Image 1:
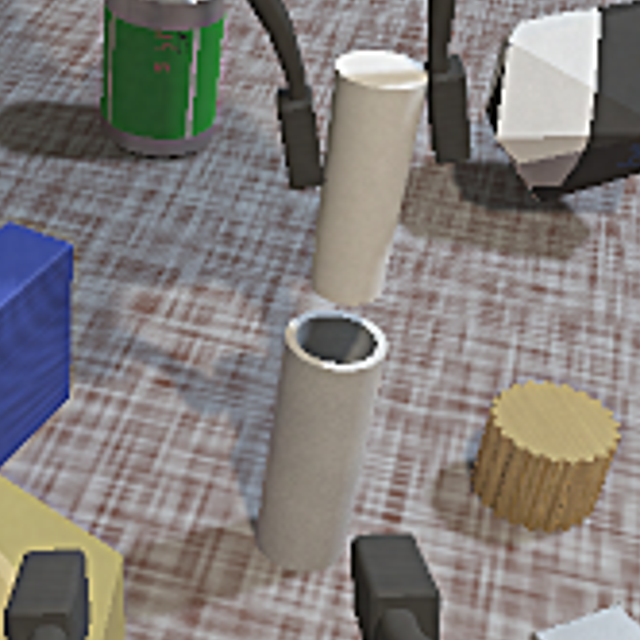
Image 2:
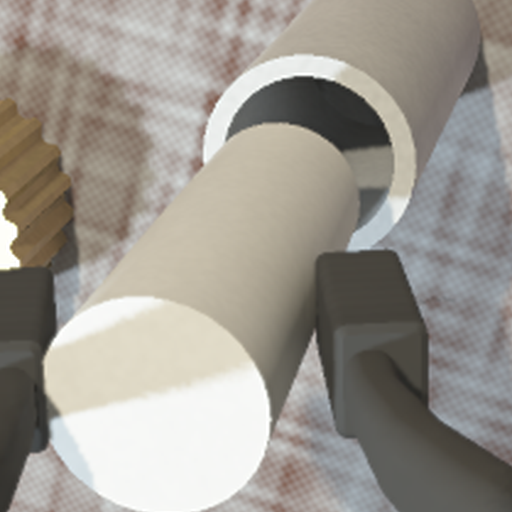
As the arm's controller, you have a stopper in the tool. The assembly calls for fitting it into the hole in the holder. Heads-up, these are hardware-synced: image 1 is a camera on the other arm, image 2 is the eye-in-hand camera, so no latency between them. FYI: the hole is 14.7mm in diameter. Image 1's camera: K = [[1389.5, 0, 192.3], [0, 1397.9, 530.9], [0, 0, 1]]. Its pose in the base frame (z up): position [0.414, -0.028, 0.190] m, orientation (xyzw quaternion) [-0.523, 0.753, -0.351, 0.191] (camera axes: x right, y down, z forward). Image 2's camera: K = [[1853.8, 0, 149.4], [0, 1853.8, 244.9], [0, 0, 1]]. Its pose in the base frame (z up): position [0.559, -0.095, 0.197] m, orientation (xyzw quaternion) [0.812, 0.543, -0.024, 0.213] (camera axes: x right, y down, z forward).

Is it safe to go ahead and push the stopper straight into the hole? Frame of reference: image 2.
Yes. It's lined up and straight, so slide it straight in.
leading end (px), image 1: (346, 285)
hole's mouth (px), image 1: (336, 339)
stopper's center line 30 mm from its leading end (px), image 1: (374, 120)
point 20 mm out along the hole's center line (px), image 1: (354, 240)
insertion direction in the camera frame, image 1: [-0.08, 0.73, 0.68]
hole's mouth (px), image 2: (307, 160)
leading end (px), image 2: (280, 199)
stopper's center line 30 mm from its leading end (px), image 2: (186, 353)
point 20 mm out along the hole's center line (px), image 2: (255, 235)
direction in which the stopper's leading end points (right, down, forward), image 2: [0.27, -0.35, 0.90]
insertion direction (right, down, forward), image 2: [0.27, -0.32, 0.91]
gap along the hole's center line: 11.2 mm
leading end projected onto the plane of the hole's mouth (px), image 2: (307, 160)
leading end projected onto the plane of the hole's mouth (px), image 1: (336, 339)
